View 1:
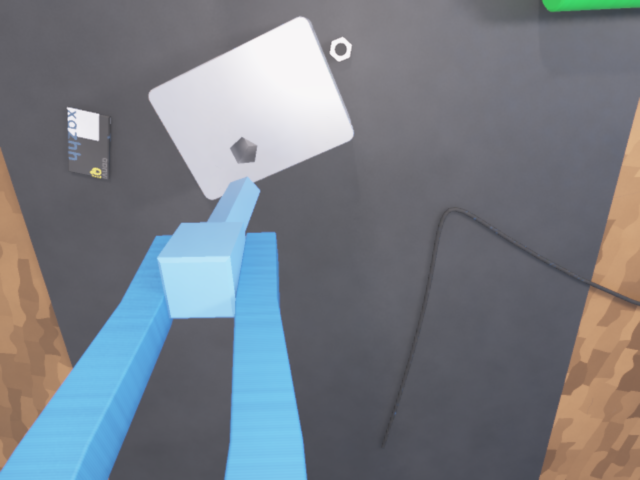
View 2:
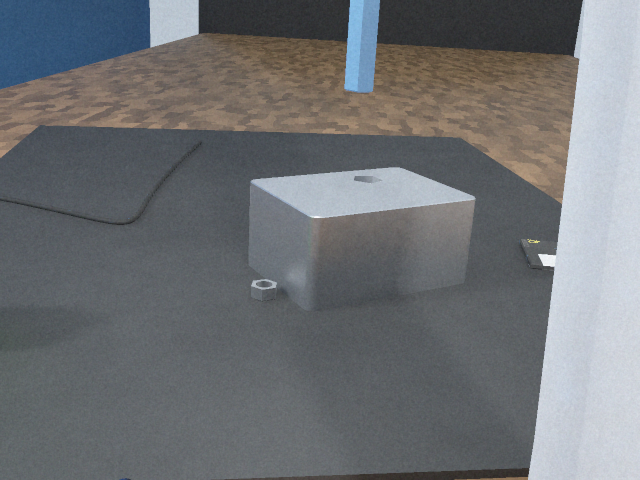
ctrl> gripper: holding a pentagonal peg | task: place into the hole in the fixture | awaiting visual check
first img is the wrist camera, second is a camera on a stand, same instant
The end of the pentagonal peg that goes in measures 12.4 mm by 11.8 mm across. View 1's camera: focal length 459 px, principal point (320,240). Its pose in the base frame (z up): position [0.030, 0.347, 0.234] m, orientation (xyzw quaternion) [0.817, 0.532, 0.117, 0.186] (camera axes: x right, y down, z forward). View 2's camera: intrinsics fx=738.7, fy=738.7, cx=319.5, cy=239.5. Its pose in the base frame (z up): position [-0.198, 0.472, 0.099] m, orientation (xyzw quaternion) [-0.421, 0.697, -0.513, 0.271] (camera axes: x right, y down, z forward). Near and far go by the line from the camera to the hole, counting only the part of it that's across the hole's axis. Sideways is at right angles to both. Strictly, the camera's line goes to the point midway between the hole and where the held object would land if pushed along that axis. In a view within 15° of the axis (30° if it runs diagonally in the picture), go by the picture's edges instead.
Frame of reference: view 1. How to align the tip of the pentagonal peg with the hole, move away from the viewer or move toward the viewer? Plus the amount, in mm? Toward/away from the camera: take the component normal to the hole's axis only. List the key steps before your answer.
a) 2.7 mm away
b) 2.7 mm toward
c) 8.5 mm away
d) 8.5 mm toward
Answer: View 1: tip at (244,190), hole at (244,151)
View 2: tip at (359,90), hole at (367,179)
Let g be the gap along the axis, d the offset away from view 1's camera, and s the offset to the right in view 1
s ≈ 7.9 mm
In view 1 it looks 13.4 mm out along the axis: 0.3 g + 0.95 d - 0.06 s = 13.4
In view 2 it looks 37.9 mm out along the axis: 0.97 g + 0.23 d + 0.08 s = 37.9
Solving: g = 37.8 mm, d = 2.7 mm
Answer: b

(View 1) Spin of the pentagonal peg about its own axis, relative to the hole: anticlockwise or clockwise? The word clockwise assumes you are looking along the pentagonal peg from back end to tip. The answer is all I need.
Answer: Clockwise

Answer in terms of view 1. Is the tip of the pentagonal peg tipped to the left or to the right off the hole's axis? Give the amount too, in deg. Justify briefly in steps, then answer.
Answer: Tip at (244,190)
50 mm back along its center line: (219,244)
If it were straight, that would be at (219,244)
The difference has a component of 0.0 px to the left
At about 3.3 px/mm, that's 0.0 / 3.3 = 0.0 mm
Its back end leans asin(0.0 / 50) = 0° that way
Answer: 0°

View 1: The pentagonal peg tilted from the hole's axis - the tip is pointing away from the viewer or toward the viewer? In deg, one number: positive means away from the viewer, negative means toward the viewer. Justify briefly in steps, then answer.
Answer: Tip at (244,190)
50 mm back along its center line: (219,244)
If it were straight, that would be at (219,244)
The difference has a component of 0.0 px toward the viewer
At about 2.86 px/mm, that's 0.0 / 2.86 = 0.0 mm
Its back end leans asin(0.0 / 50) = 0° that way
Answer: 0
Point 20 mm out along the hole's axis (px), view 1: (237,163)
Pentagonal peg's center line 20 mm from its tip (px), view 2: (362,43)
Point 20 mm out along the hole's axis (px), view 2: (370,134)
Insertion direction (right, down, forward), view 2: [-0.06, 0.94, 0.33]
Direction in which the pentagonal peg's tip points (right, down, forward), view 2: [-0.06, 0.94, 0.33]
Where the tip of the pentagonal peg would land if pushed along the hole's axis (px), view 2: (353,175)
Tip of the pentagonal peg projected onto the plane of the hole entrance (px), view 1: (256,164)
